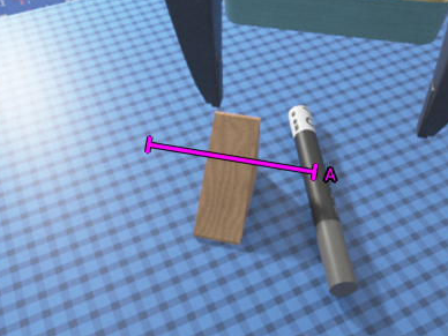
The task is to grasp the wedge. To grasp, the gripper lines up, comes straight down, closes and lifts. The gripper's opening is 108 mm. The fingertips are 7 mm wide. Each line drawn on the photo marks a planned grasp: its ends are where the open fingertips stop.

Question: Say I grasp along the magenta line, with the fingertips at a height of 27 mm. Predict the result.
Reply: It's held firmly, and lifts cleanly.
